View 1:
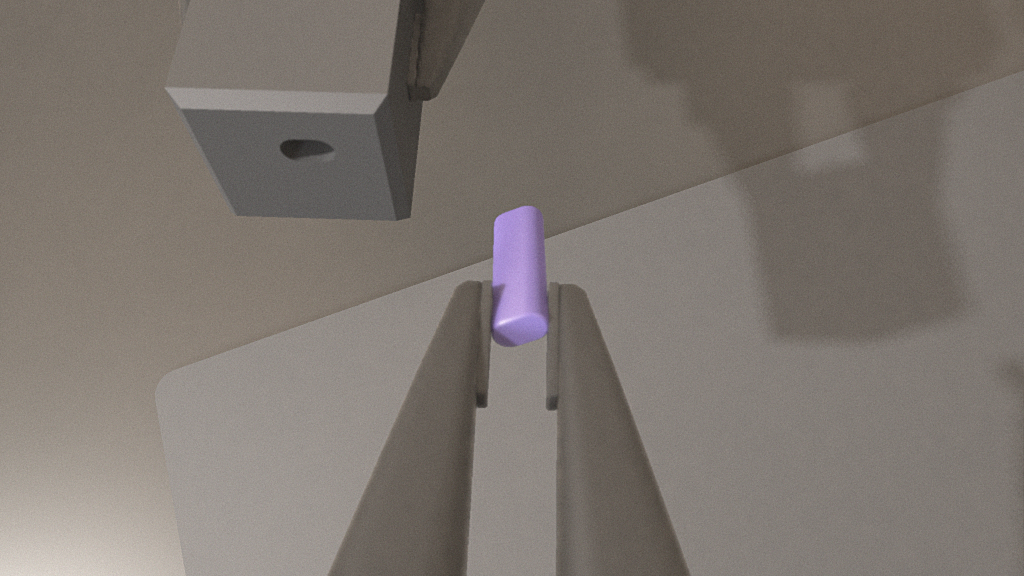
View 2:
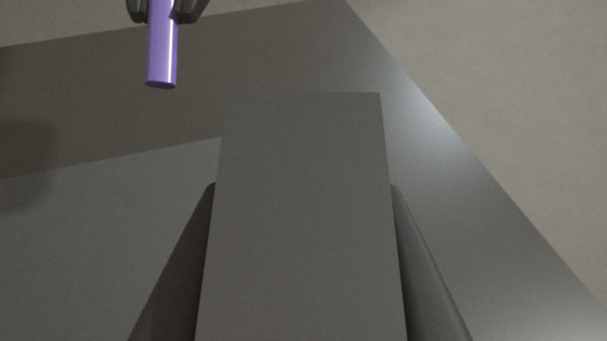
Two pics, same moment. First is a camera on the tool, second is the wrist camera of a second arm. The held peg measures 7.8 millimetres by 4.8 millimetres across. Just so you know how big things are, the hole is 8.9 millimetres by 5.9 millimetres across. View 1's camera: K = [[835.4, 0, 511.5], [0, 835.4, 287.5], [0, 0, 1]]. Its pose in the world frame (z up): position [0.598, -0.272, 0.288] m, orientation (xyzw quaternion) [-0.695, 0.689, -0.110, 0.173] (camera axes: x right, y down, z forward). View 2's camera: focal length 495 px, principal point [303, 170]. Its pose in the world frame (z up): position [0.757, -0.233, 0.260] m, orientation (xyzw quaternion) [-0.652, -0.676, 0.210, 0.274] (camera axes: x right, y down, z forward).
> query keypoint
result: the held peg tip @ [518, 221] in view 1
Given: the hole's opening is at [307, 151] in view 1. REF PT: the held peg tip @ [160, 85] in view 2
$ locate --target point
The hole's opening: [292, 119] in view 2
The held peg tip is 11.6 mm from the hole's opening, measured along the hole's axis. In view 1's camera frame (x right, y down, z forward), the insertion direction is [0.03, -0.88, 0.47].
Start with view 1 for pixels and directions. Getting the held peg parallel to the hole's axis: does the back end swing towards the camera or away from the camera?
away
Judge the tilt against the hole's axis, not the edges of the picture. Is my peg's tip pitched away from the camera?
Yes.
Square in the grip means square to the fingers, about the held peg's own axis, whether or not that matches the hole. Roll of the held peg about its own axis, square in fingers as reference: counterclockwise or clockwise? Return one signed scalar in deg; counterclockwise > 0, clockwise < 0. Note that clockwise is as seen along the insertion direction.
24
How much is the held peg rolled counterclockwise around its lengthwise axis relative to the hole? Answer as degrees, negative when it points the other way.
24
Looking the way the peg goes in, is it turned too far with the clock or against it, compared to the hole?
Against it
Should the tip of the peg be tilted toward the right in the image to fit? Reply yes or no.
no
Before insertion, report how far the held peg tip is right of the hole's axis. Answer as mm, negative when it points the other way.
34
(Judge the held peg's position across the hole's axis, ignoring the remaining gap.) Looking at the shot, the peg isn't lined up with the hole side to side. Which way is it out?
Right
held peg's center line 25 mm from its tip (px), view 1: [520, 327]
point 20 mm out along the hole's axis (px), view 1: [288, 258]
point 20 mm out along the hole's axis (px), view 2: [294, 62]
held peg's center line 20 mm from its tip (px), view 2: [163, 14]
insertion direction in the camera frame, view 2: [-0.01, 0.82, -0.58]
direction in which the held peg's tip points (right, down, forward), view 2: [0.02, 0.98, -0.20]
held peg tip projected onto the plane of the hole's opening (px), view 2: [151, 119]
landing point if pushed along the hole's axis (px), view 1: [520, 160]
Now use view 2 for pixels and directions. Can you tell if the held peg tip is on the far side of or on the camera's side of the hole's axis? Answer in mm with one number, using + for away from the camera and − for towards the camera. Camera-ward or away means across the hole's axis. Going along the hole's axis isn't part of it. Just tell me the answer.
8
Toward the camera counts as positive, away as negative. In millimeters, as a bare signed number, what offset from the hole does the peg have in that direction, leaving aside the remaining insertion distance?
-8
